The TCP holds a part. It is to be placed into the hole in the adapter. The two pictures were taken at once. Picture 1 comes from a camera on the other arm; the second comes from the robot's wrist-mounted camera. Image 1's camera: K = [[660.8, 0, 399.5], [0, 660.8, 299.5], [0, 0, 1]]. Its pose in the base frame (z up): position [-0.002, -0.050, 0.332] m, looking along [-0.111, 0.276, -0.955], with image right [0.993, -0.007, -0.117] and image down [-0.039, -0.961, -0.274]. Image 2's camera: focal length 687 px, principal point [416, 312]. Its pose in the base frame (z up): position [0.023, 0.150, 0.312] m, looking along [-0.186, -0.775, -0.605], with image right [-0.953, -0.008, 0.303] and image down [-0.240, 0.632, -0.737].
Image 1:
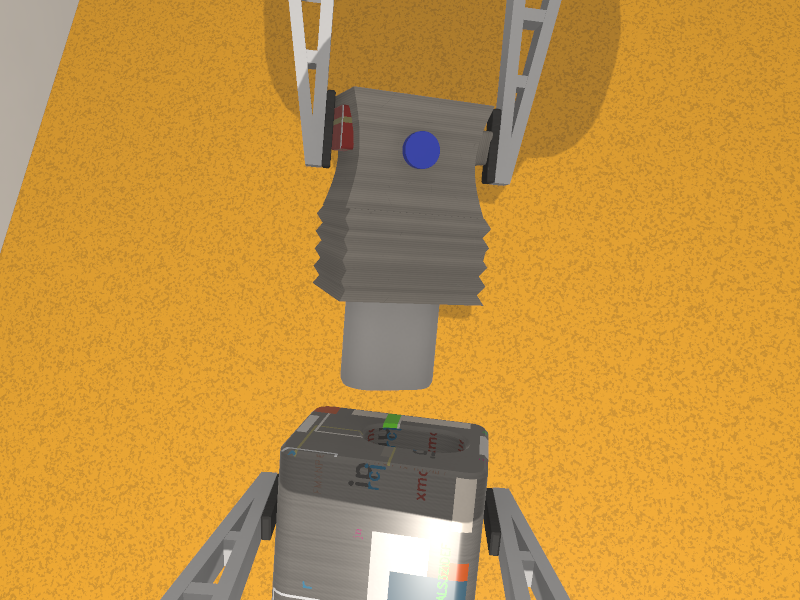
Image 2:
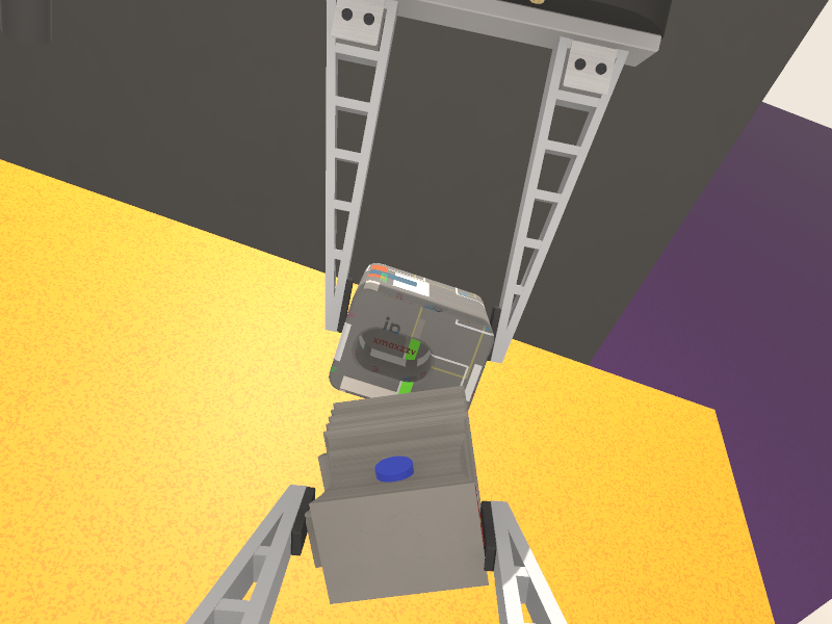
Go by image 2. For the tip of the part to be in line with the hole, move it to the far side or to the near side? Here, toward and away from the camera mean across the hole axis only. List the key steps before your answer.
Image 2: tip at [408, 412], hole at [393, 356]
Image 1: tip at [386, 383], hole at [414, 437]
Let g be the gap along the axis, d the offset away from image 2's camera, and s the offset to the right in image 2
s ≈ 7.8 mm
In image 2 it looks 19.2 mm out along the axis: 0.31 g + 0.95 d - 0.05 s = 19.2
In image 1 it looks 15.2 mm out along the axis: 0.94 g + 0.34 d - 0.04 s = 15.2
Solving: g = 10.3 mm, d = 17.3 mm
Answer: near side

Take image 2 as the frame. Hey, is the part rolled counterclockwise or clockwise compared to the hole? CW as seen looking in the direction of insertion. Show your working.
Across its tip, its midline runs from [372, 417] to [445, 408]
Matched to the hole, that would run from [373, 401] to [444, 423]
So it's rolled about 27° counterclockwise
Answer: counterclockwise

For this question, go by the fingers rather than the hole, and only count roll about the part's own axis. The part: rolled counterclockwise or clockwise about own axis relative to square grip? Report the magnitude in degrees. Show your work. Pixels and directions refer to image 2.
Across its tip, its midline runs from [372, 417] to [445, 408]
Square in the fingers, that would run from [371, 410] to [445, 415]
So it's rolled about 13° counterclockwise
Answer: counterclockwise, 13 degrees
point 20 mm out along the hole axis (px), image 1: [420, 368]
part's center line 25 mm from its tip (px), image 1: [393, 301]
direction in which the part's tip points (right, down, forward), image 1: [-0.08, 0.99, 0.14]
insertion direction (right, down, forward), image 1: [-0.08, 0.99, 0.14]
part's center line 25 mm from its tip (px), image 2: [406, 443]
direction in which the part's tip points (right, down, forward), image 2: [0.02, -0.25, 0.97]
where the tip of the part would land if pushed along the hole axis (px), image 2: [409, 402]
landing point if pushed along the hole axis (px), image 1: [383, 416]

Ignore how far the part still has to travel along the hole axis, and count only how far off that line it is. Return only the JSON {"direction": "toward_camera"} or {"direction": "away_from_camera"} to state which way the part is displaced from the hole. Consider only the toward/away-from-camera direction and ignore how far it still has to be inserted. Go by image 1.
{"direction": "away_from_camera"}

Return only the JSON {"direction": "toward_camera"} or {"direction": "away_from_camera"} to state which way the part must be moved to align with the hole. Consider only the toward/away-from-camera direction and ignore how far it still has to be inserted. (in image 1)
{"direction": "toward_camera"}
